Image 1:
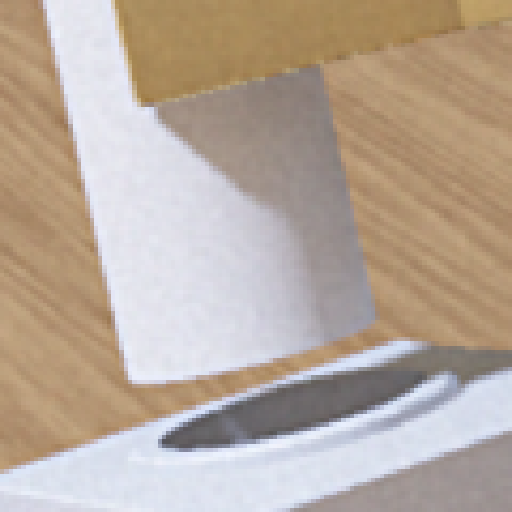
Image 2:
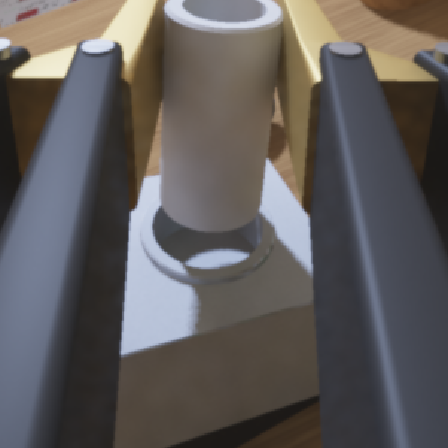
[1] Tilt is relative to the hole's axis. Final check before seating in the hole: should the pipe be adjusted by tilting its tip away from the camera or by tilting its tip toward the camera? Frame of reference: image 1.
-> It should be adjusted by tilting its tip 2° away from the camera.
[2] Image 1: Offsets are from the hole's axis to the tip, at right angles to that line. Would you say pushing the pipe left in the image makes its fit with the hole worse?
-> Yes
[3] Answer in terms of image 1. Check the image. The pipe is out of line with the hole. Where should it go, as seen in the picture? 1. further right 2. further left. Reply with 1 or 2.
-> 1
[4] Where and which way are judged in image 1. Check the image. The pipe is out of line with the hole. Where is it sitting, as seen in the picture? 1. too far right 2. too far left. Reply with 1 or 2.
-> 2
